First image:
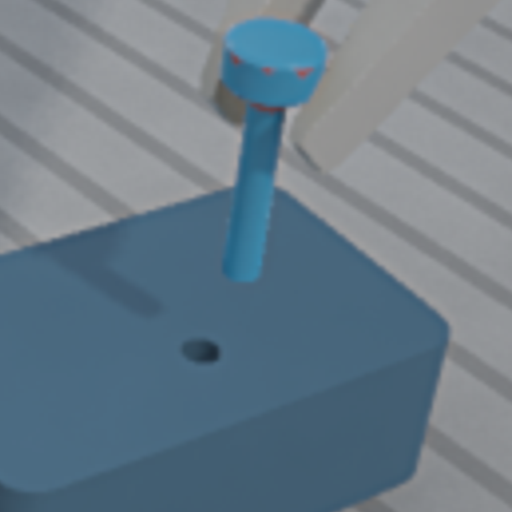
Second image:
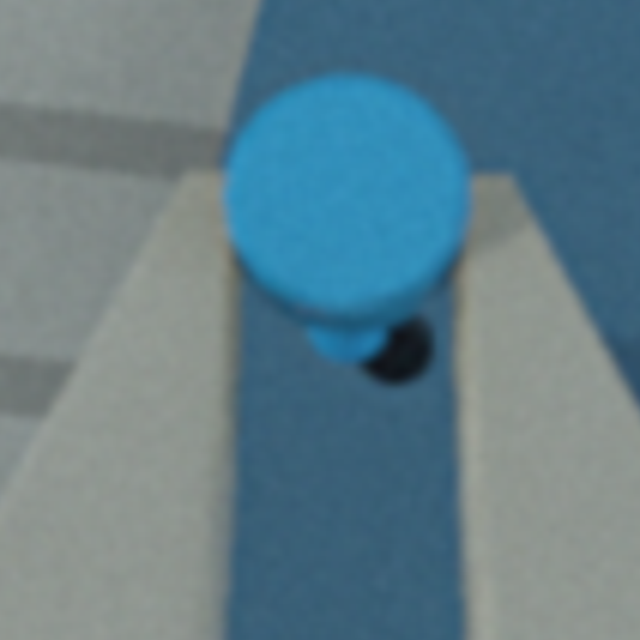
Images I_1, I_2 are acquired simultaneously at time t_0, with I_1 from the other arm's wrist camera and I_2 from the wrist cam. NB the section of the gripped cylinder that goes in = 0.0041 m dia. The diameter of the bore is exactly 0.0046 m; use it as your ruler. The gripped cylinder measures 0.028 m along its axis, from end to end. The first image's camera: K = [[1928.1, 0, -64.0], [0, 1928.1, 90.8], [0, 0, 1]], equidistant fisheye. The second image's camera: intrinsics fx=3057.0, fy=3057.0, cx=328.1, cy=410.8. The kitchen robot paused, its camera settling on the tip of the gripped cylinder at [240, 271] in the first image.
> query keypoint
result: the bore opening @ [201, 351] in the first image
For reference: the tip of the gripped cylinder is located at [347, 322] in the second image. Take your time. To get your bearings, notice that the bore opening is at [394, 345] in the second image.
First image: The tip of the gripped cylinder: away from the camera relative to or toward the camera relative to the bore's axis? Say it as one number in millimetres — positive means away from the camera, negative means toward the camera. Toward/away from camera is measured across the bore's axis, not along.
-1

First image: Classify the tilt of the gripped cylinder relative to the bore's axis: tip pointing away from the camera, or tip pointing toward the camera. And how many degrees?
0°
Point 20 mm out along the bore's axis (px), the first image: [225, 199]
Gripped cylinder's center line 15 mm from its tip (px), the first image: [259, 151]
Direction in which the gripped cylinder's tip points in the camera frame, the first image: [-0.05, 0.87, 0.50]
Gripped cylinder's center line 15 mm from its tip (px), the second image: [347, 258]
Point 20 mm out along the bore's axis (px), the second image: [401, 266]
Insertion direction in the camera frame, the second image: [0.00, 0.17, 0.99]
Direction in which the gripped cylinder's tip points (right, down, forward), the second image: [0.00, 0.17, 0.99]
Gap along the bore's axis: 12 mm
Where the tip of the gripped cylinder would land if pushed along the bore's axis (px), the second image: [347, 364]
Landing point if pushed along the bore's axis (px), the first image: [225, 358]

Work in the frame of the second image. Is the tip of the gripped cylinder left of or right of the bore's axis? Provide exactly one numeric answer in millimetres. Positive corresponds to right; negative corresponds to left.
-3

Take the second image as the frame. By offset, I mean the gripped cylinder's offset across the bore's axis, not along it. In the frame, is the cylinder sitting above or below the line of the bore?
Below

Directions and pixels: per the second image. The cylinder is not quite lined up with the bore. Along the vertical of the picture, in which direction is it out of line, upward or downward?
Downward
